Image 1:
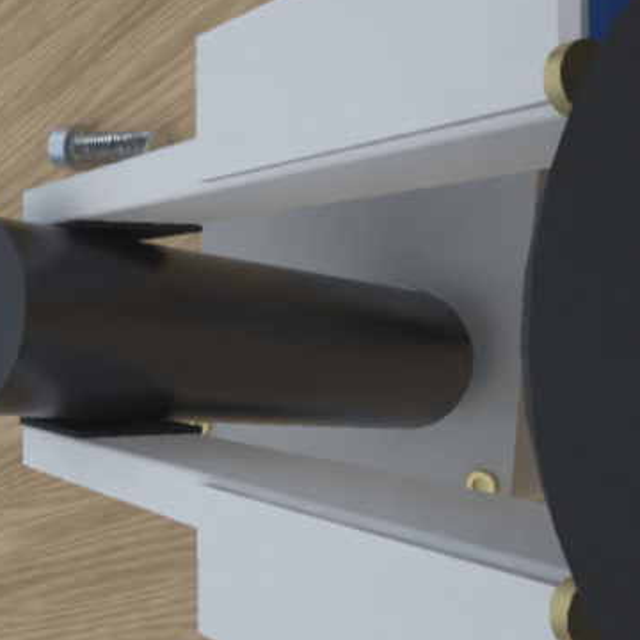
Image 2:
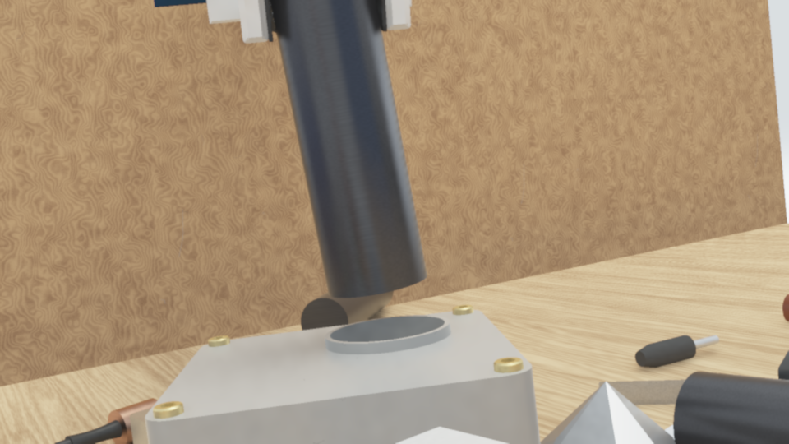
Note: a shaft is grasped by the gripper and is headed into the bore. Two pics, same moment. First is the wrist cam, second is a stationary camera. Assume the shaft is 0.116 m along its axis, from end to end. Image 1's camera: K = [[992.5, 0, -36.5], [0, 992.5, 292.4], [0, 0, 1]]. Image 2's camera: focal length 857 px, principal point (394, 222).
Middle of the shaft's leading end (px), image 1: (404, 359)
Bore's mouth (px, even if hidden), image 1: (378, 355)
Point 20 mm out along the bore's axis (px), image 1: (328, 357)
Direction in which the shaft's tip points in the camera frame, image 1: [0.82, 0.10, 0.57]
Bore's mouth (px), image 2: (387, 328)
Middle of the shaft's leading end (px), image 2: (378, 284)
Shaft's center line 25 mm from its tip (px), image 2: (362, 202)
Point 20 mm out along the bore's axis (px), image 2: (378, 258)
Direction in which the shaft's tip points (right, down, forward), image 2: [0.18, 0.98, 0.12]
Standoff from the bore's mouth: 11.1 mm
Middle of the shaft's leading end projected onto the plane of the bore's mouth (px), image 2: (382, 321)
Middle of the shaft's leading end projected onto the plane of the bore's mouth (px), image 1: (430, 358)
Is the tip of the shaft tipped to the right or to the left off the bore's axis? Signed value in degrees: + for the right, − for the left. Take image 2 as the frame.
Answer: 4
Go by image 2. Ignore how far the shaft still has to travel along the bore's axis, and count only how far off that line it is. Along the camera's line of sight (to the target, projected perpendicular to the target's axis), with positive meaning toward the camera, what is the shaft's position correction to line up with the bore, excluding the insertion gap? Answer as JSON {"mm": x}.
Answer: {"mm": 12.4}
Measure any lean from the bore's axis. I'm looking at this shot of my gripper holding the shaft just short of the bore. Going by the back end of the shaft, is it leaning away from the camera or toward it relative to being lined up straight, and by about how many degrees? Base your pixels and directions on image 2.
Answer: Toward the camera, 3°
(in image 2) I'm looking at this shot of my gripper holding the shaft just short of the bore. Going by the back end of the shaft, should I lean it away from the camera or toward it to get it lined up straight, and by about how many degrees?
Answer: Away from the camera, 3°
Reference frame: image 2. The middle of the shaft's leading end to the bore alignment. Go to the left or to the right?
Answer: Right
